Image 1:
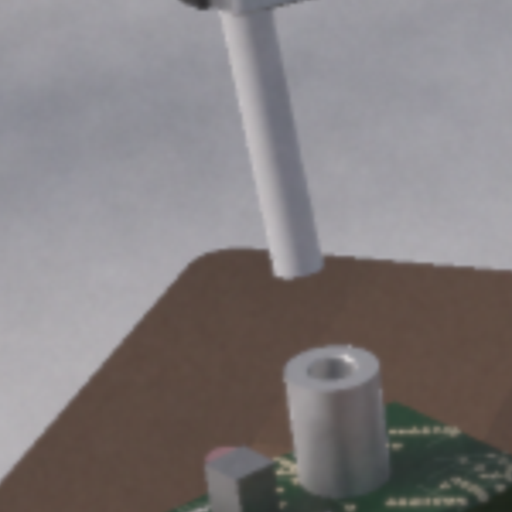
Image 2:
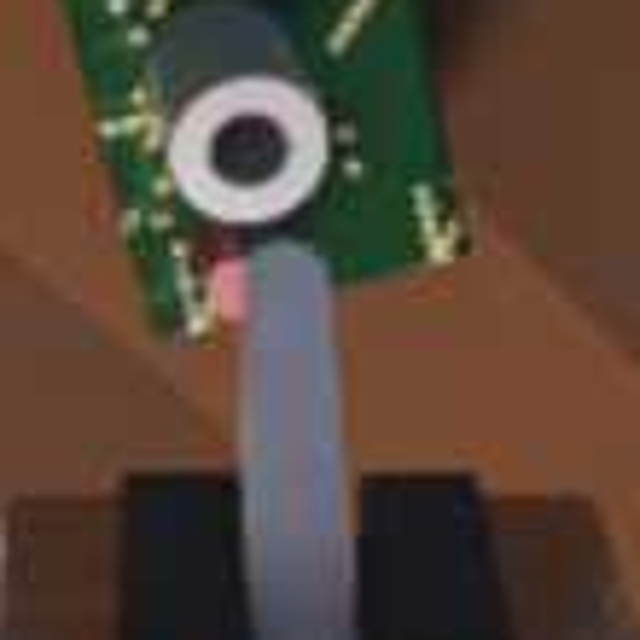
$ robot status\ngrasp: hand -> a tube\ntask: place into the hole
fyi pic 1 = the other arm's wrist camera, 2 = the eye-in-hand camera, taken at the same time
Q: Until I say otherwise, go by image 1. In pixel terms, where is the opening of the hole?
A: (331, 368)
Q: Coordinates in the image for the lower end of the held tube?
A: (299, 269)
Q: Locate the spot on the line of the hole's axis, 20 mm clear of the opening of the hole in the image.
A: (314, 226)
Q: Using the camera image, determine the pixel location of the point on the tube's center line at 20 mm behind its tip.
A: (267, 112)
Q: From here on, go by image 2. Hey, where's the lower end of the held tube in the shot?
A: (284, 280)
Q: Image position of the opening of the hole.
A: (249, 150)
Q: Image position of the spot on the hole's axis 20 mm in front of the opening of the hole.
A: (298, 281)
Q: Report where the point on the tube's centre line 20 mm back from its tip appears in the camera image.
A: (292, 445)
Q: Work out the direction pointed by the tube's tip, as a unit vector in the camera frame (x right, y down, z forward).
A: [0.03, -0.30, 0.95]
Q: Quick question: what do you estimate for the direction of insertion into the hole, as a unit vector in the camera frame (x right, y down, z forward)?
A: [-0.13, -0.29, 0.95]
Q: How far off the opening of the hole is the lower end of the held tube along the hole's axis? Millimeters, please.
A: 14.9 mm
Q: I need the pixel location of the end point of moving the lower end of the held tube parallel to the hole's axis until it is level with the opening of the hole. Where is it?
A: (249, 183)
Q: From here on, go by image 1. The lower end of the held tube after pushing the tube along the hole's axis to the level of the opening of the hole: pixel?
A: (312, 374)
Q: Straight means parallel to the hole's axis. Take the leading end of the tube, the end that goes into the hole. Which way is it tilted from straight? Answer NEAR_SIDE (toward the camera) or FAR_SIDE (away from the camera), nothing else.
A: NEAR_SIDE
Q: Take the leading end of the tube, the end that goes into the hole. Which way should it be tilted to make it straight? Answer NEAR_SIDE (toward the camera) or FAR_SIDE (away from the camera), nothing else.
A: FAR_SIDE
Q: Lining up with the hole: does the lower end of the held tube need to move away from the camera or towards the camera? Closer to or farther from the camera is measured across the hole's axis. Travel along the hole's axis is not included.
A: Away
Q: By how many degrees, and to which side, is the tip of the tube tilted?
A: 4° to the right
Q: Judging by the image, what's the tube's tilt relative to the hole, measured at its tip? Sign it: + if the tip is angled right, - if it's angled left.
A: 4°
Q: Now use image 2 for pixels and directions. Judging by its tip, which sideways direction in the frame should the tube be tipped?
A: Left
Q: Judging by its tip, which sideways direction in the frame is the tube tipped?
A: Right
